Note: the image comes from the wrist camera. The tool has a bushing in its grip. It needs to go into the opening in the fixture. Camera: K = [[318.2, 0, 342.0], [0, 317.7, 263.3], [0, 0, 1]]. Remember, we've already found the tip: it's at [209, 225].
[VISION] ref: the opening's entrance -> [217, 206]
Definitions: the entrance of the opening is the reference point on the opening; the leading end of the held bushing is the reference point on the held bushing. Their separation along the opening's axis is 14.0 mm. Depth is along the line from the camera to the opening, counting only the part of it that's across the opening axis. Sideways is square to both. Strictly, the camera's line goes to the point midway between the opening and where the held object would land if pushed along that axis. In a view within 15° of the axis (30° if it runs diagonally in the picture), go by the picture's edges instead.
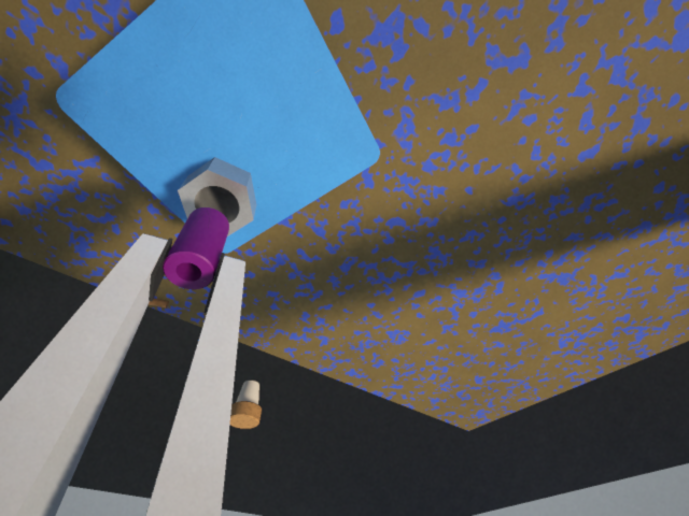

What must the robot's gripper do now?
It's lined up and straight, so guide it straight in.
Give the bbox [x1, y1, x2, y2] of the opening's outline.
[194, 185, 239, 224]
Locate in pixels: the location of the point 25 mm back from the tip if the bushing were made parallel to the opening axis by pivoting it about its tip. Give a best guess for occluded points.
[190, 268]
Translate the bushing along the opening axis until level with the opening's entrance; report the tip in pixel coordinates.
[216, 206]
